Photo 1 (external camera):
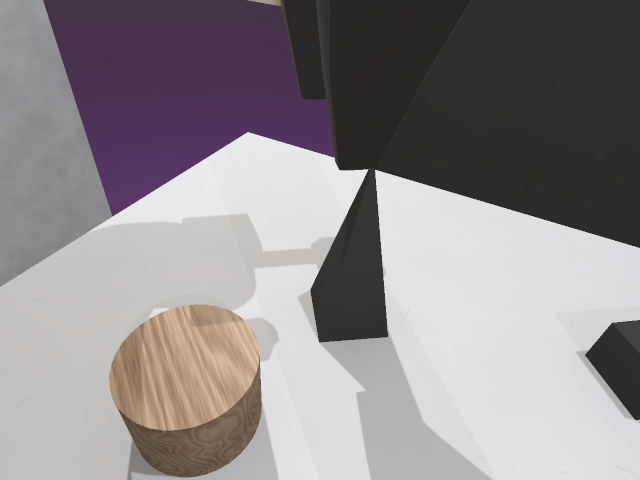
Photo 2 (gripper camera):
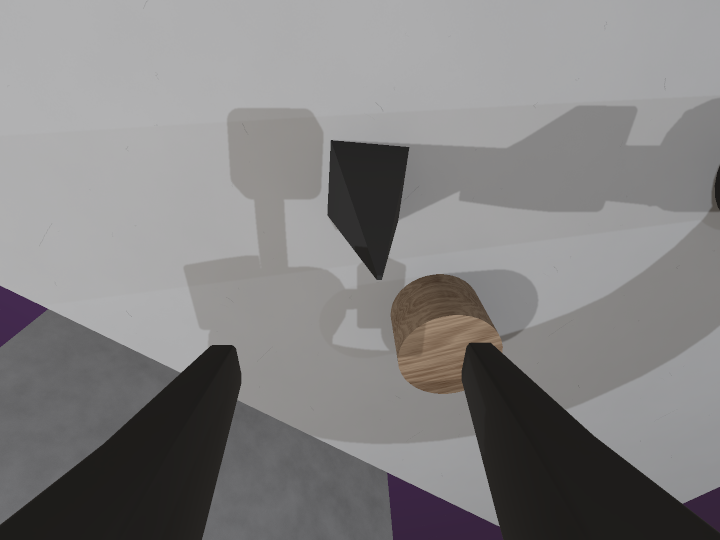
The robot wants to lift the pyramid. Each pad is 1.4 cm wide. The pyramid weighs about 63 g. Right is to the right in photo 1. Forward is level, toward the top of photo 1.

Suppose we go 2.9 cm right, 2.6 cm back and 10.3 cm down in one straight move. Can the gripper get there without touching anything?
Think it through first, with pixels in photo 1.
Path of the gripper's tip: (332, 126) to (367, 319)
Height above the table: 12.4 cm to 2.0 cm
After 9.6 cm, a finger hits the pyramid at (339, 258).
Answer: No.
